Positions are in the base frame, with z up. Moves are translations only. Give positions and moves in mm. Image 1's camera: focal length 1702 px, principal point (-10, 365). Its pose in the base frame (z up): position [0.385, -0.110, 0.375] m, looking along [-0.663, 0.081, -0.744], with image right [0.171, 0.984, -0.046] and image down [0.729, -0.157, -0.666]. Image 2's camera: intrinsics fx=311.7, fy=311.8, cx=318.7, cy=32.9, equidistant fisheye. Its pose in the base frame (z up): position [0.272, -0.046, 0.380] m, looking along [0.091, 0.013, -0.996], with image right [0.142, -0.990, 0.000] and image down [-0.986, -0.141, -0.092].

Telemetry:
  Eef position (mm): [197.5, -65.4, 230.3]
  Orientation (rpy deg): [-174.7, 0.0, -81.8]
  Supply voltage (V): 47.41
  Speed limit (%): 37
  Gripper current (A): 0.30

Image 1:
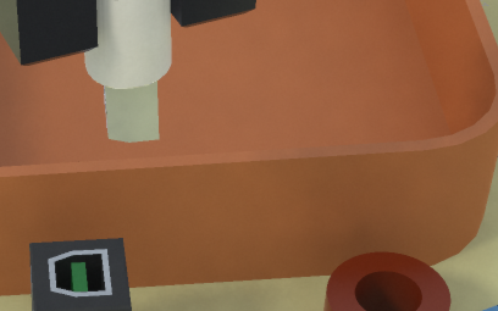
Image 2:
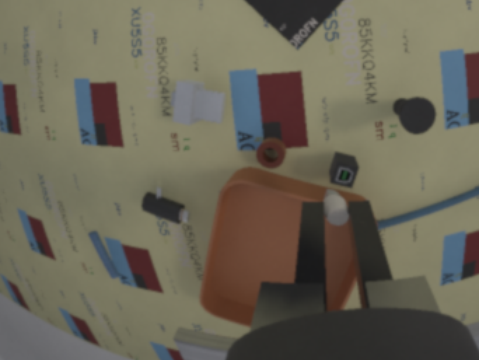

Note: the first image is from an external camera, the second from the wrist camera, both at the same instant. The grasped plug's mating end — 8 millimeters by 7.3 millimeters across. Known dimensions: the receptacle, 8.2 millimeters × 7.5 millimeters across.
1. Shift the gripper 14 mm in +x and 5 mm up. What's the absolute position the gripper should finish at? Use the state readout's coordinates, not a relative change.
[211.5, -65.4, 235.3]
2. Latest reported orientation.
[-174.7, 0.0, -81.8]
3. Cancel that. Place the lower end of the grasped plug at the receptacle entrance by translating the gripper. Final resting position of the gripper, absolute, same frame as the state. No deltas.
[202.4, -74.4, 205.9]
